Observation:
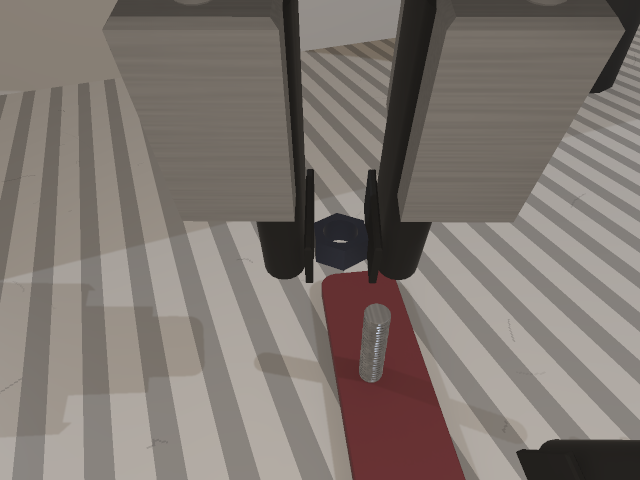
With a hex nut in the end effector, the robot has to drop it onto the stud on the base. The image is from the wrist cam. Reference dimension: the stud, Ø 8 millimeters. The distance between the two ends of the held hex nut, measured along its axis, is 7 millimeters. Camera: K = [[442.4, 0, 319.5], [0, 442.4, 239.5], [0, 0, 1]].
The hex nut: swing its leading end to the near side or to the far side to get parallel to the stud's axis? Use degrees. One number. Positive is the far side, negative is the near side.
0

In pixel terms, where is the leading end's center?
(339, 251)

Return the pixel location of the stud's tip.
(377, 313)

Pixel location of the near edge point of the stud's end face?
(377, 323)

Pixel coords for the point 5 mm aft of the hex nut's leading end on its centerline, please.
(340, 236)

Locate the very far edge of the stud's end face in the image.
(378, 303)

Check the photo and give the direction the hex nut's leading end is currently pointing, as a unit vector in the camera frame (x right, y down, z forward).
[-0.01, 0.75, 0.66]

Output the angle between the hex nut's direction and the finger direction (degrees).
14°

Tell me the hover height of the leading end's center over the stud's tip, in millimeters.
24.1 mm

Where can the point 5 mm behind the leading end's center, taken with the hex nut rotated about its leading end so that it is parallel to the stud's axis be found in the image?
(340, 236)

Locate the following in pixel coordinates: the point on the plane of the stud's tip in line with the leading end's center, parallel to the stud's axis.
(337, 312)

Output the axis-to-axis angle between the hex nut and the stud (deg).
1°
